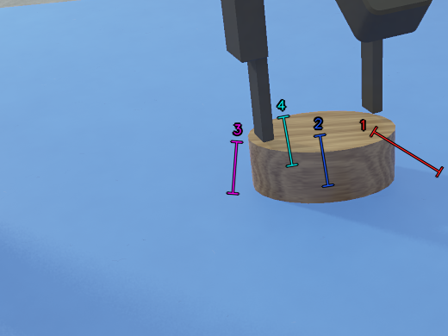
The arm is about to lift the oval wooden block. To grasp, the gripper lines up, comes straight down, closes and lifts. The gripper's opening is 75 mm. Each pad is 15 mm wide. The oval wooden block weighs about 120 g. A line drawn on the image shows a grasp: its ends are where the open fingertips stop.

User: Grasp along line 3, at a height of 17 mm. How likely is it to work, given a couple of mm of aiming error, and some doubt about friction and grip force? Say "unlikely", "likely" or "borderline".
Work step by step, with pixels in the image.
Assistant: Open fingertips: (236, 141) and (232, 193)
Way in: clear.
Between the pads: nothing. They close 4 mm to the side of it.
Answer: unlikely
